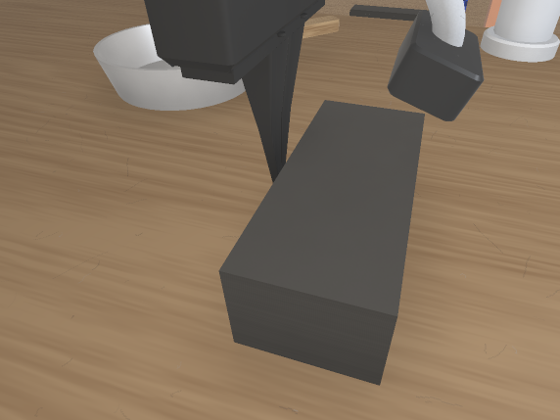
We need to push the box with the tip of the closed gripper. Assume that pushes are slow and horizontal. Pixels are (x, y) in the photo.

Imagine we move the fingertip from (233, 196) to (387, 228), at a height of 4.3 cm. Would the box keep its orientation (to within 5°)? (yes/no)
no
